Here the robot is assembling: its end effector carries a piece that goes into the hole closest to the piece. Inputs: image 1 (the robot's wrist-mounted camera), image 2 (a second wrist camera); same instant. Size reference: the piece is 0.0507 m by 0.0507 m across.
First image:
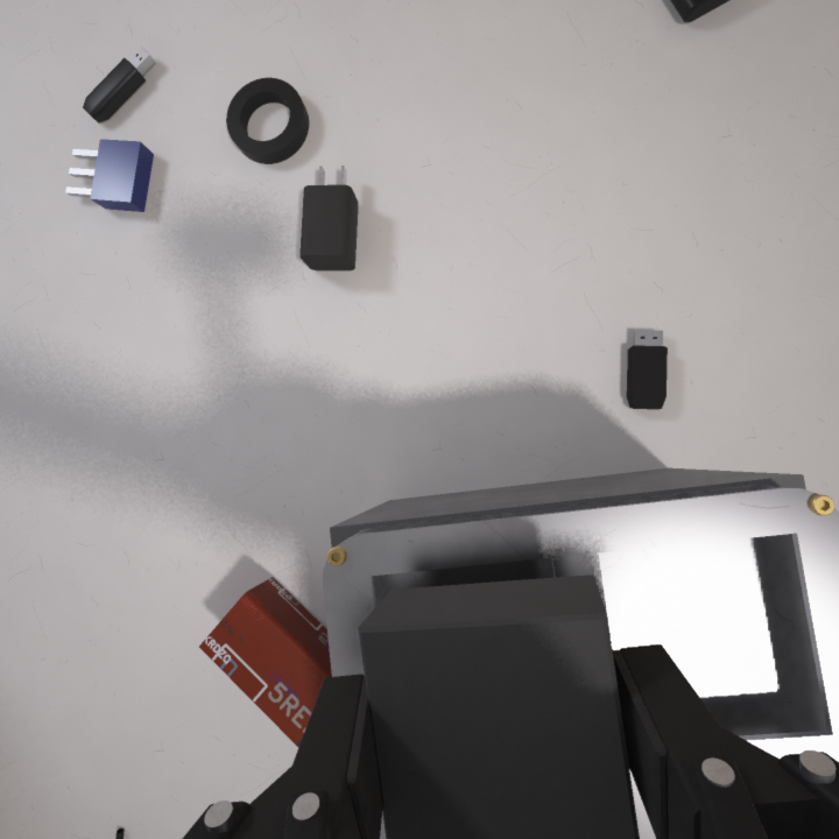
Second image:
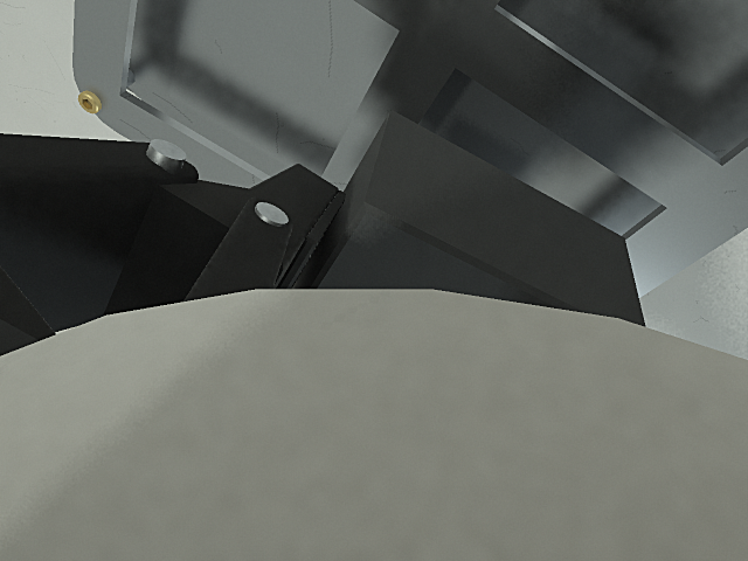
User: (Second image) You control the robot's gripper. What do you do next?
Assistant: Tilt the piece's back end 7 degrees left, pivoting on its leading end. Move the piece 0.79 cm right and 0.21 cm away from the camera. Then slide it straight in.
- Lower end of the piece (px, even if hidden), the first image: (502, 682)
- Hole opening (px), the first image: (471, 660)
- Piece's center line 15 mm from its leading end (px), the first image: (498, 715)
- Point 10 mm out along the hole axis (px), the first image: (471, 674)
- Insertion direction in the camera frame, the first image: [0.11, 0.07, 0.99]
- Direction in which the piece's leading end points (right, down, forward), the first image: [0.22, 0.00, 0.98]
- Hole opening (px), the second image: (488, 220)
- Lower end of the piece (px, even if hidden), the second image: (441, 258)
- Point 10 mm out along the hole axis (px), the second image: (482, 247)
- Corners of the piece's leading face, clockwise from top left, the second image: (393, 113), (617, 235), (473, 357), (297, 277)
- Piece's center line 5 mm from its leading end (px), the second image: (439, 274)
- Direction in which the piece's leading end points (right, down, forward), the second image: [0.16, -0.70, 0.69]
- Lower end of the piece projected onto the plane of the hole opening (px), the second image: (457, 205)
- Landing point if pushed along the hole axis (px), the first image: (499, 655)
